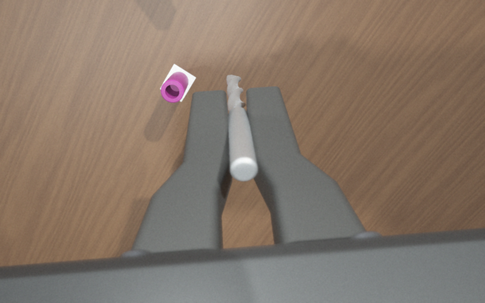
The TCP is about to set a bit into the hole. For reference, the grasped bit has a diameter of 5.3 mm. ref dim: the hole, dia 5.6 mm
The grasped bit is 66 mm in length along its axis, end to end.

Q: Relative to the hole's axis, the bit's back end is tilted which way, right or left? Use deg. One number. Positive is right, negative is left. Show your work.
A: Leading end at [233, 78]
50 mm back along its center line: [240, 137]
If it were straight, that would be at [244, 110]
The difference has a component of 3.6 px left
At about 4.32 px/mm, that's 3.6 / 4.32 = 0.8 mm
Its back end leans asin(0.8 / 50) = 1° that way, so its leading end points right
Answer: -1

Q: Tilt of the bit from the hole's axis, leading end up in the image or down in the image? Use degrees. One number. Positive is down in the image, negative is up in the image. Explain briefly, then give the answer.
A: Leading end at [233, 78]
50 mm back along its center line: [240, 137]
If it were straight, that would be at [244, 110]
The difference has a component of 27.3 px down in the image
At about 4.19 px/mm, that's 27.3 / 4.19 = 6.5 mm
Its back end leans asin(6.5 / 50) = 7° that way, so its leading end points up in the image
Answer: -7

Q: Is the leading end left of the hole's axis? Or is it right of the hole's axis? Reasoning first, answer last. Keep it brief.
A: Leading end at [233, 78], hole at [172, 91]
Gap along the axis ≈ 12.4 mm
Pushed straight in, it lands at [232, 73]
Its miss has a component of 60.7 px right
Scale that way ≈ 2.54 px/mm
Offset = 60.7 / 2.54 = 23.9 mm
Answer: right

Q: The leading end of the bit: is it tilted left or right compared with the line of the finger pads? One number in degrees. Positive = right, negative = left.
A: 0

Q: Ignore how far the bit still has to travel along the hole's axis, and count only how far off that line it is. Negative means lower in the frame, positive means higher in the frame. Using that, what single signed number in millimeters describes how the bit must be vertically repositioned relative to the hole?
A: -6.7 mm

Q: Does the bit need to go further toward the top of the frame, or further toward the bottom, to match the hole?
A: Further toward the bottom
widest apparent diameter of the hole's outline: 15 px
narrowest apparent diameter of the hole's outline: 14 px
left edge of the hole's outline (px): [165, 91]
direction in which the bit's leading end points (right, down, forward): [-0.05, -0.46, 0.89]
